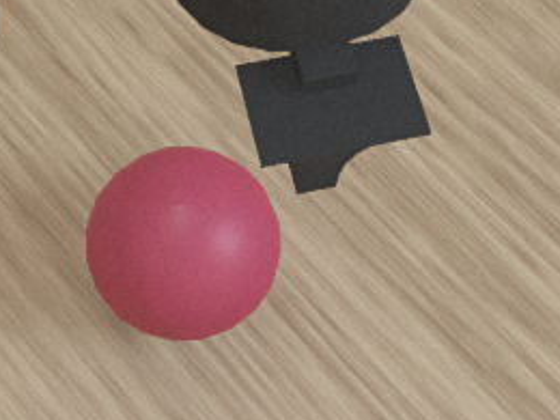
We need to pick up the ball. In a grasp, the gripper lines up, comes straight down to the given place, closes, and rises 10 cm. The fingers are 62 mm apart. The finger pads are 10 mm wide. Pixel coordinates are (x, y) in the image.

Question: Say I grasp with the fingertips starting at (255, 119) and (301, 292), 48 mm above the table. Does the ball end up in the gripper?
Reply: No
